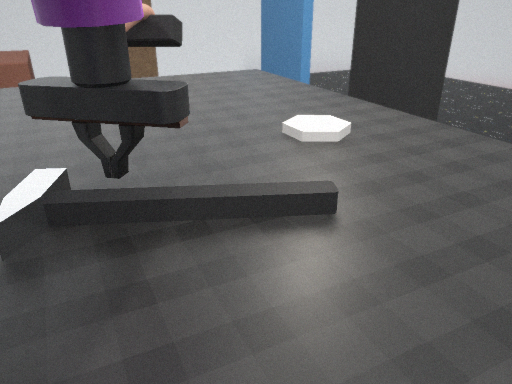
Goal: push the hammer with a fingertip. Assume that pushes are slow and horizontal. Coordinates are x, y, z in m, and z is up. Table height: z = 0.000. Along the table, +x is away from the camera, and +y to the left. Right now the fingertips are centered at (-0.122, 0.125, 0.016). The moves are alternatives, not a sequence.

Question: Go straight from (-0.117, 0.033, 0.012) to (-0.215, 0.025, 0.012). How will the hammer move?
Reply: It slides, and turns clockwise by about 30° (seen from above).

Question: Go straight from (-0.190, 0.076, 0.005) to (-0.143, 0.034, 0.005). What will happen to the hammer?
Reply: It slides, and turns counterclockwise by about 20° (seen from above).

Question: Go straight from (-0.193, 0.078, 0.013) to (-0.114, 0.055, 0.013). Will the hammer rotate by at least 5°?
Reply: Yes
